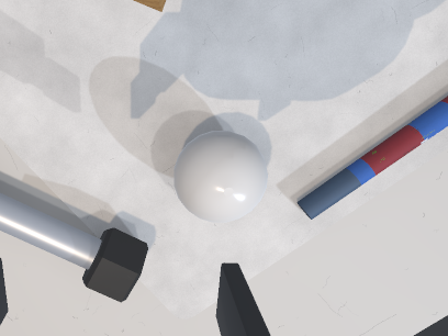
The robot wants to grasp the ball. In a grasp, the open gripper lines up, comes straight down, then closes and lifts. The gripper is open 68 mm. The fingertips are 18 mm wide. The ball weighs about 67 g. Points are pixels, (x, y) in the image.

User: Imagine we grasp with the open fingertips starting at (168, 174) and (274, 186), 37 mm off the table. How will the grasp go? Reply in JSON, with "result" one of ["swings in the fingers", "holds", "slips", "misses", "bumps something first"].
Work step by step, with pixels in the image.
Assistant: Way in: clear.
The fingers overlap it by 23 mm from their tips.
Width at the pads: 57 mm
Once gripped, the pads press on it about 10° from head-on.
Weight: about 67 g
Center of mass: (219, 176), 1 mm horizontally from the middle of where it's gripped
The pads can hold that.
Answer: {"result": "holds"}
